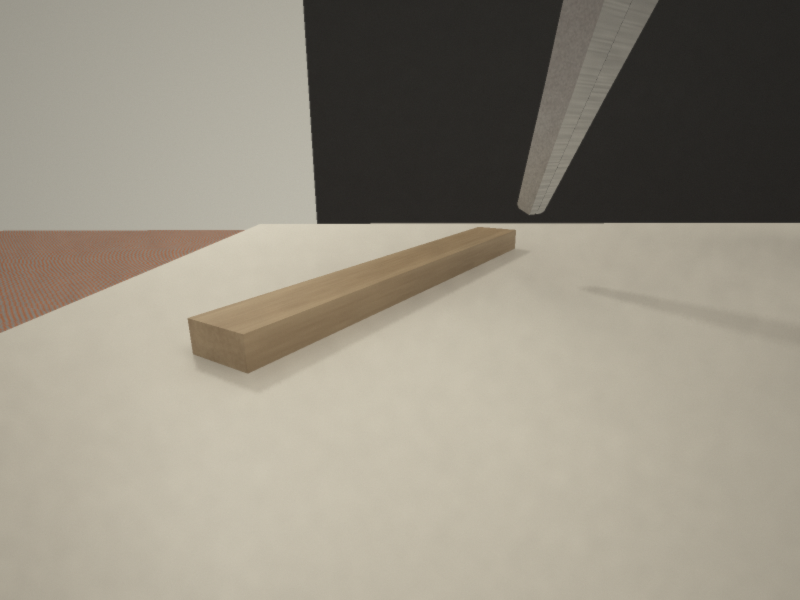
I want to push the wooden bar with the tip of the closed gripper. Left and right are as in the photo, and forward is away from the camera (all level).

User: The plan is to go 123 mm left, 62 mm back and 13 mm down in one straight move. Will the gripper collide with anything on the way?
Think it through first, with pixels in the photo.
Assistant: Path of the gripper's tip: [529, 210] to [278, 262]
Height above the table: 36 mm to 22 mm
Nothing is in the way.
Answer: No.
